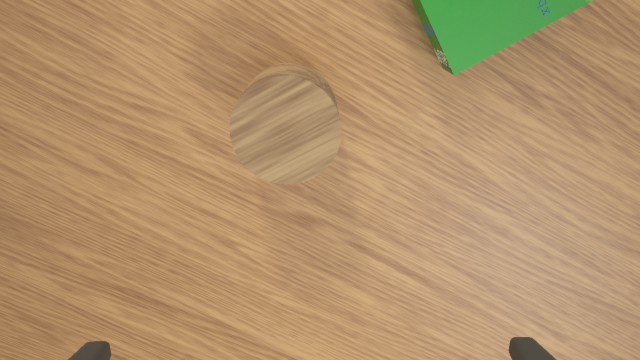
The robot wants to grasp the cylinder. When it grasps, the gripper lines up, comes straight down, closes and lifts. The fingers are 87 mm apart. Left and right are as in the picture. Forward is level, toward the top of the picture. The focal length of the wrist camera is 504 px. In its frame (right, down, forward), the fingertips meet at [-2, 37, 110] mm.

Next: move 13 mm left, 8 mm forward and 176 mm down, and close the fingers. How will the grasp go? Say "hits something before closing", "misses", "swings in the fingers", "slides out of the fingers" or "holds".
holds
